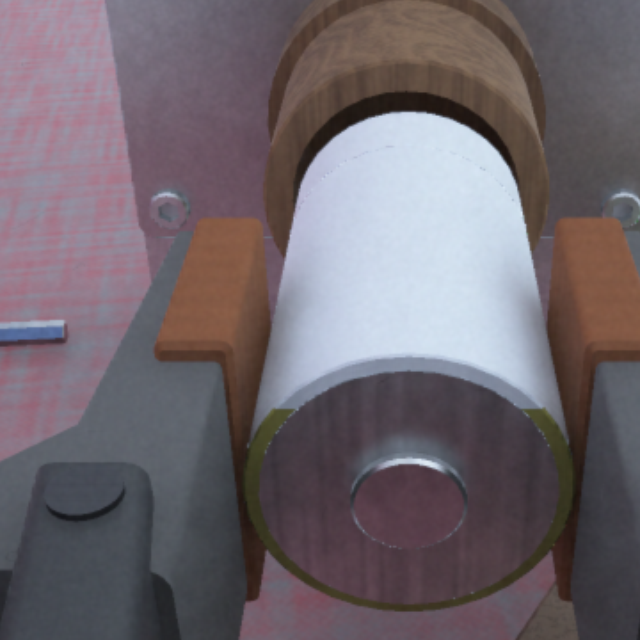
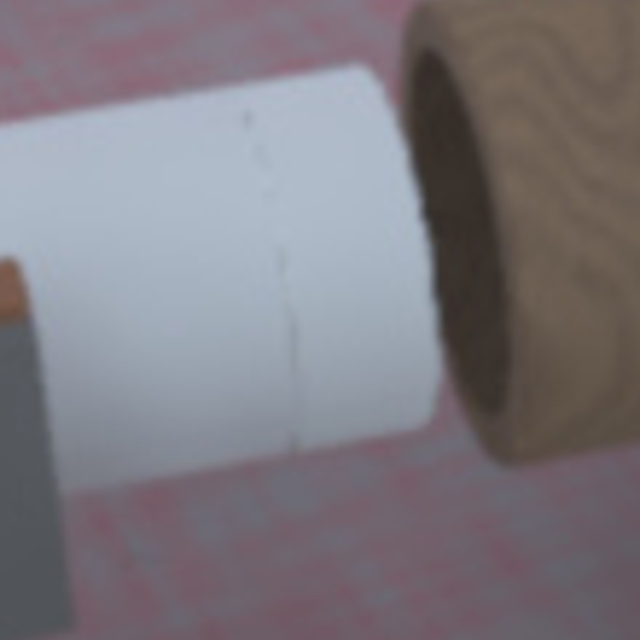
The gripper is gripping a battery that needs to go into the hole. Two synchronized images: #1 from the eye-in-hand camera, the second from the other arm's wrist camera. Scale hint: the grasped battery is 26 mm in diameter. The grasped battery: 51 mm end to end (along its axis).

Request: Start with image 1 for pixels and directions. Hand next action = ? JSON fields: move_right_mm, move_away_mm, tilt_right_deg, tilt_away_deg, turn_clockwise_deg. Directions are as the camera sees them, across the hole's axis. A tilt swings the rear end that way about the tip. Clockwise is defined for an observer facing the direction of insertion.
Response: {"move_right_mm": -0.3, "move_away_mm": 0.1, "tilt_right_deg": 0, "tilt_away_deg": 0, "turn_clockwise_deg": 0}
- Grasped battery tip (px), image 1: (408, 218)
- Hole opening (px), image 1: (406, 201)
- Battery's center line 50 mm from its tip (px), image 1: (408, 496)
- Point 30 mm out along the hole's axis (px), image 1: (405, 333)
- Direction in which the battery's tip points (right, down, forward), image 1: [0.00, -0.55, 0.84]
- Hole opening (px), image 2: (457, 232)
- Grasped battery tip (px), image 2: (393, 245)
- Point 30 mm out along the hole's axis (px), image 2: (46, 307)
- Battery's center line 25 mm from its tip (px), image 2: (49, 306)
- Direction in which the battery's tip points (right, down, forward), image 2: [0.97, -0.14, 0.21]
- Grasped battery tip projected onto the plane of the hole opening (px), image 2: (458, 233)
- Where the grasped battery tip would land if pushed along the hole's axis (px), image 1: (408, 201)
